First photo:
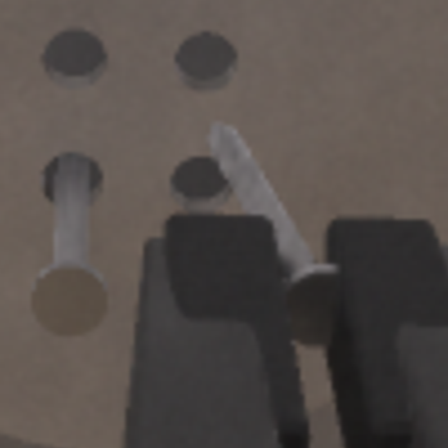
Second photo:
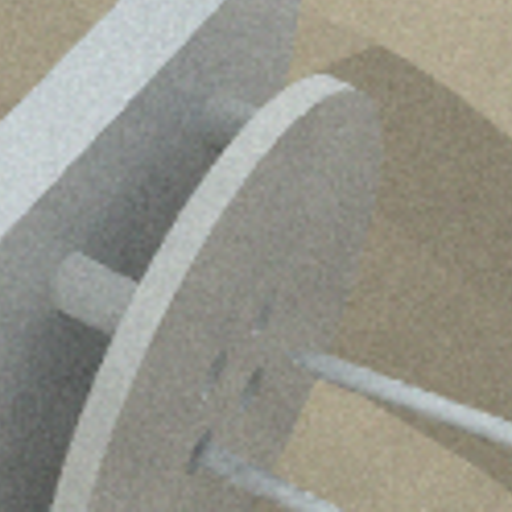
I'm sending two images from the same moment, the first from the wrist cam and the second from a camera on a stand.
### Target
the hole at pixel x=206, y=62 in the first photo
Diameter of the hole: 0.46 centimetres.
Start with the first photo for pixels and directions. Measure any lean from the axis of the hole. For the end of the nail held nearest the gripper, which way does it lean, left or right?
right
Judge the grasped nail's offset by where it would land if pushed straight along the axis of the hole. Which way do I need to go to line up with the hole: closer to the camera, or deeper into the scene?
Closer to the camera.
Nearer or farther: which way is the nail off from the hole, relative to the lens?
Farther
